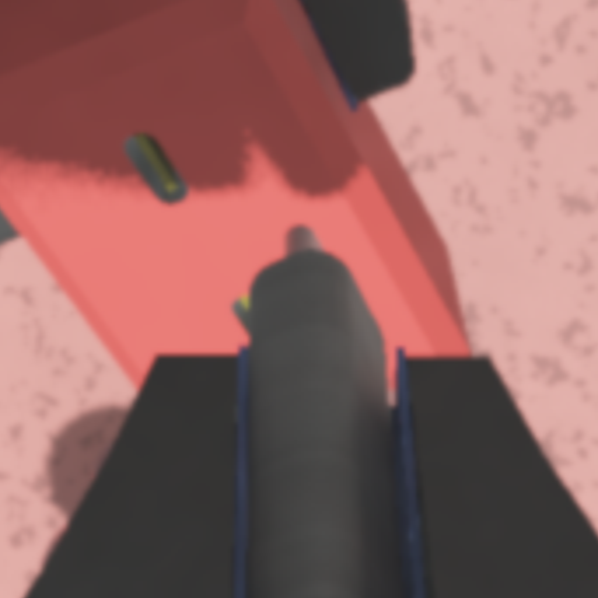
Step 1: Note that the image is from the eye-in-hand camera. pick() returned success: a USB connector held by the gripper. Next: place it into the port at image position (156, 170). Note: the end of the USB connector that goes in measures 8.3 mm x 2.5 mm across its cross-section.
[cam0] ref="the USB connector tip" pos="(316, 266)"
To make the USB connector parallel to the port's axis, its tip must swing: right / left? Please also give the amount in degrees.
left, 5 degrees
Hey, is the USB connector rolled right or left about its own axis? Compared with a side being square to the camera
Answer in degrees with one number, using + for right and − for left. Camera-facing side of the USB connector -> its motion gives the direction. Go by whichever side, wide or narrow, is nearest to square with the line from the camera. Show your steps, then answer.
Across its tip, its midline runs from (301, 272) to (331, 260)
Square to the camera, that would run from (299, 267) to (332, 265)
So it's rolled about 23° left
So: -23
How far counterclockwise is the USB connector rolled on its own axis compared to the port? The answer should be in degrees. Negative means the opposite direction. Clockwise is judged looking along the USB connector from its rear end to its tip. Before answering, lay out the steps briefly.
Across its tip, its midline runs from (301, 272) to (331, 260)
Matched to the port, that would run from (300, 272) to (331, 260)
So it's rolled about 1° counterclockwise
So: 1
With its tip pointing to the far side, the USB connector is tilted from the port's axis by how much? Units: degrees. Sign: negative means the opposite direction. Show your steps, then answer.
Tip at (316, 266)
30 mm back along its center line: (322, 503)
If it were straight, that would be at (373, 584)
The difference has a component of 72.7 px to the near side
At about 8.92 px/mm, that's 72.7 / 8.92 = 8.2 mm
Its rear end leans asin(8.2 / 30) = 16° that way, so its tip points to the far side
So: 16
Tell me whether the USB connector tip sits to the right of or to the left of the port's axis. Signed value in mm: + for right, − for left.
11.0
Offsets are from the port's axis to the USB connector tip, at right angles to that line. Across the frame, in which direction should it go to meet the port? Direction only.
left
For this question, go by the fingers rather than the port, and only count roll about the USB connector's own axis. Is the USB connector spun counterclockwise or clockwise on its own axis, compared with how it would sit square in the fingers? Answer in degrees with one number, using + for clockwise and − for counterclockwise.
-25
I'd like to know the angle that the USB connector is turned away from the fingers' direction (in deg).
0 degrees
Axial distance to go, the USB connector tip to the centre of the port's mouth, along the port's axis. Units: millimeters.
12.0 mm
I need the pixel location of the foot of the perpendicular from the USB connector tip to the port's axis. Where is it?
(170, 280)
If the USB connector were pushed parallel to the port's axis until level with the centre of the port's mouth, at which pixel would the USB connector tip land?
(296, 156)
